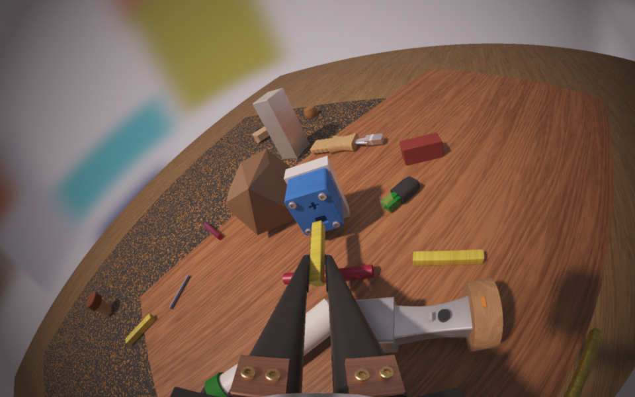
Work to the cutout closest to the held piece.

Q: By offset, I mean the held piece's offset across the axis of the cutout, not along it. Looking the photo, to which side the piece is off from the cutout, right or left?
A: Left
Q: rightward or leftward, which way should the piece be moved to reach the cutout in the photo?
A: rightward
